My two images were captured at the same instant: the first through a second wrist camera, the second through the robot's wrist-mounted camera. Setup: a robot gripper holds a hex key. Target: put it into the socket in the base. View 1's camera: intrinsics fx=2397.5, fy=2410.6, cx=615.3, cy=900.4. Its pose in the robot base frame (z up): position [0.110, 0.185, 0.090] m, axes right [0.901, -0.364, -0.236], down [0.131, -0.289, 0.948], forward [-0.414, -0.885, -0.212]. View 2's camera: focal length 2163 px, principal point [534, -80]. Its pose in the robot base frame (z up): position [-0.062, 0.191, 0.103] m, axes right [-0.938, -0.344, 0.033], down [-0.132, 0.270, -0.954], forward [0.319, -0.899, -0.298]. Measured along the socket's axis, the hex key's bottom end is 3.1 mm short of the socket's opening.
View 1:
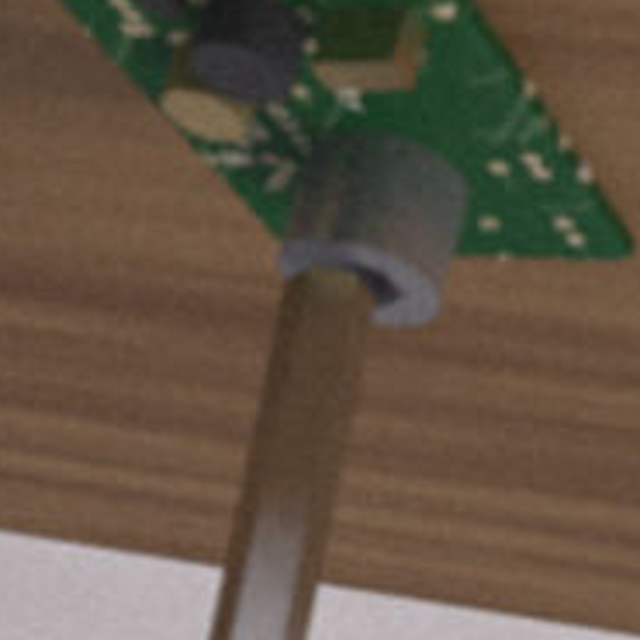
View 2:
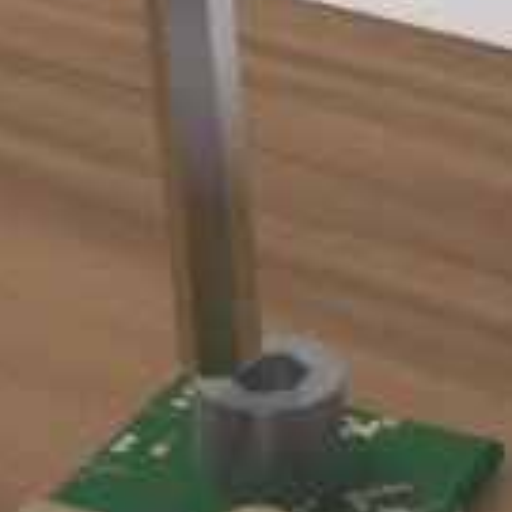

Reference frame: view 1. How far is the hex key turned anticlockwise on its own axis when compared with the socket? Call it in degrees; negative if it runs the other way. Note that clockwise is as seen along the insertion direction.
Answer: -3
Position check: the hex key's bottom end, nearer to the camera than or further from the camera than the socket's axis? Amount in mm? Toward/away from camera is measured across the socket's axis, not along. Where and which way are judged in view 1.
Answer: nearer, 5.2 mm
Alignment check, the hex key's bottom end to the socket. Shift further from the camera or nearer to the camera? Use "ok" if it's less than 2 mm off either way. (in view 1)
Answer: further
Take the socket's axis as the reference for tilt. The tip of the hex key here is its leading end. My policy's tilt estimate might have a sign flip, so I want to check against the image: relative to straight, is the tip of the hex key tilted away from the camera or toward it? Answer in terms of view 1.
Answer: The tip is tilted away from the camera.
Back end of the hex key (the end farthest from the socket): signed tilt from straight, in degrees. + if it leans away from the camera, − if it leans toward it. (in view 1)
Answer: -3°
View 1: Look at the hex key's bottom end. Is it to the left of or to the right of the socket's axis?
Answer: left
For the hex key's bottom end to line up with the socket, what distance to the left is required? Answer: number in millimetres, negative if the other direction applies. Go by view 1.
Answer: -1.8
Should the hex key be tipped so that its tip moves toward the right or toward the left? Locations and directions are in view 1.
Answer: Its tip should move toward the right.
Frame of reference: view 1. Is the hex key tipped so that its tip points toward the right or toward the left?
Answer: Its tip points toward the left.
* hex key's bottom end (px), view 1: [332, 284]
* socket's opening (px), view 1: [358, 282]
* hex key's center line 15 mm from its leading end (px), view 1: [292, 473]
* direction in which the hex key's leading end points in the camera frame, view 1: [0.16, -0.96, 0.24]
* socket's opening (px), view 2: [269, 372]
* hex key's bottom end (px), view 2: [222, 364]
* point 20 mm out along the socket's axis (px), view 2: [268, 152]
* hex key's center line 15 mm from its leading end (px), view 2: [206, 192]
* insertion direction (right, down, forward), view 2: [-0.03, 0.95, 0.30]
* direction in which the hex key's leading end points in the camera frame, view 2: [0.05, 0.96, 0.27]
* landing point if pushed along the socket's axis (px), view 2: [222, 398]
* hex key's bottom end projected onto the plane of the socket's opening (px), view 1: [343, 245]
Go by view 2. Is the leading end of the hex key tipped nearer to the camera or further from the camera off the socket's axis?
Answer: nearer
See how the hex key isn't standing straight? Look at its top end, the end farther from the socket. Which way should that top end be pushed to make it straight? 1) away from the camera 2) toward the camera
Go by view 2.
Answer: 2
